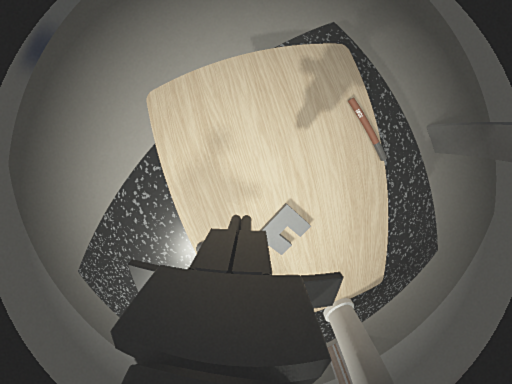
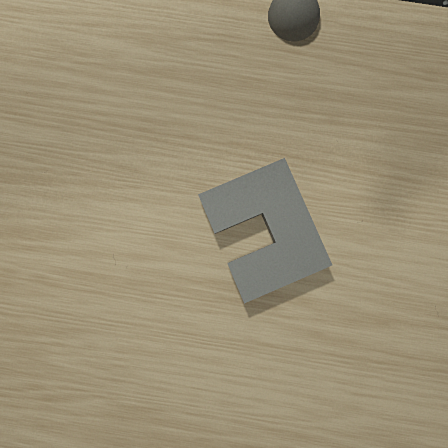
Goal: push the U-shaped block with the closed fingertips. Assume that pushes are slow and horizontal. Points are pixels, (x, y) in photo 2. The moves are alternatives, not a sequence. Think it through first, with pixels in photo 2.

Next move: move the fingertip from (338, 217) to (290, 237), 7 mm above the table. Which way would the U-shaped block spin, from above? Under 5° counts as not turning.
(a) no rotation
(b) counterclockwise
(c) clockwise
Center of mass: (267, 228)
Looking along the push, its line passes 12 mm left of the center of mass.
Pushing on the left turns it clockwise.
Answer: c

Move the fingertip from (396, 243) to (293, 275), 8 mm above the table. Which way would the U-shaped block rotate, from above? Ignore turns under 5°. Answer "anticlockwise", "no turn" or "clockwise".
Center of mass: (267, 228)
Looking along the push, its line passes 36 mm left of the center of mass.
Pushing on the left turns it clockwise.
Answer: clockwise

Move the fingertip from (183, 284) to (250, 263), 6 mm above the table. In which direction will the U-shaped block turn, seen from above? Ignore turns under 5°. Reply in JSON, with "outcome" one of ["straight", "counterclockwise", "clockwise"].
Center of mass: (267, 228)
Looking along the push, its line passes 19 mm right of the center of mass.
Pushing on the right turns it counterclockwise.
Answer: {"outcome": "counterclockwise"}

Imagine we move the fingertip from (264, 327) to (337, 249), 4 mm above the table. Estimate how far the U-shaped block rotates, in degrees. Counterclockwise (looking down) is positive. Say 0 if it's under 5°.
Center of mass: (267, 228)
Looking along the push, its line passes 46 mm right of the center of mass.
Pushing on the right turns it counterclockwise.
Answer: 19

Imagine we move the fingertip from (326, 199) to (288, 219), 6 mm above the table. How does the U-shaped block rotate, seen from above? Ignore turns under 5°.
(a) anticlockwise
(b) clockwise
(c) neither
Center of mass: (267, 228)
Looking along the push, its line passes 1 mm left of the center of mass.
That leaves almost no lever to turn it.
Answer: c
